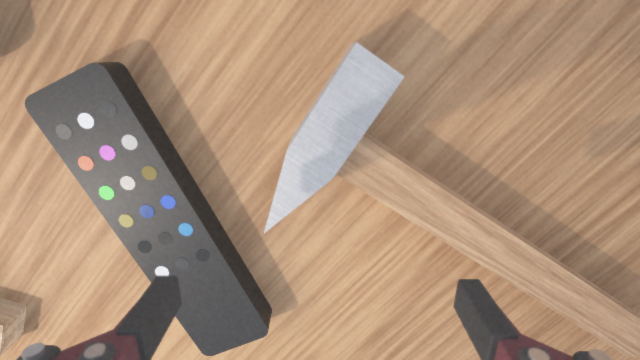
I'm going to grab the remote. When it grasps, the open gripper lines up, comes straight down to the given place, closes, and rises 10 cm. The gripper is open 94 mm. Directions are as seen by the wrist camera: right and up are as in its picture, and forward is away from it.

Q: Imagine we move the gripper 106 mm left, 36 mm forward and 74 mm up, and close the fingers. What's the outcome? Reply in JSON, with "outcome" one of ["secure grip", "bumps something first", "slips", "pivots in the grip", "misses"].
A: {"outcome": "secure grip"}

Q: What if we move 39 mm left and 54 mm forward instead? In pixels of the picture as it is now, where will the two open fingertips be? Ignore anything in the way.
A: [144, 256] and [334, 258]
